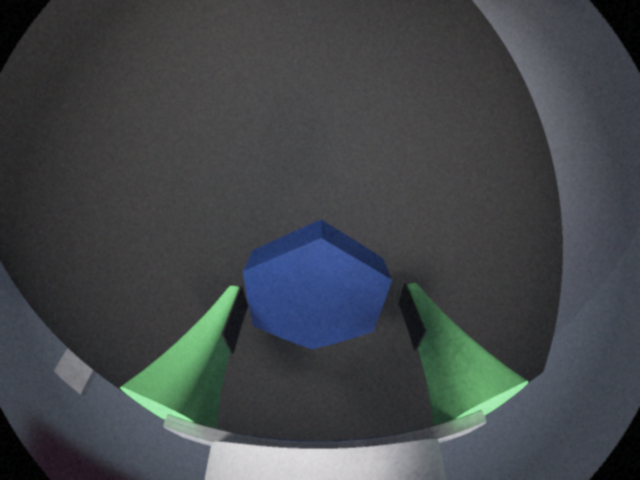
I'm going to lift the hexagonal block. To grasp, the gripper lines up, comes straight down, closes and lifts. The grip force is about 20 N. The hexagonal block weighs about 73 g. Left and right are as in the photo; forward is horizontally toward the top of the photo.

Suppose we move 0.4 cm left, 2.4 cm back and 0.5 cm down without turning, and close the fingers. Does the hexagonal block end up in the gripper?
Yes

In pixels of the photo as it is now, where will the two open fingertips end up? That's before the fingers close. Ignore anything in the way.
(248, 317) and (383, 315)

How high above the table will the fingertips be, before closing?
0.9 cm

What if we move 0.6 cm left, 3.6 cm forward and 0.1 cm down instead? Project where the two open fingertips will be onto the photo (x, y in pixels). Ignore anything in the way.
(220, 236) and (404, 233)
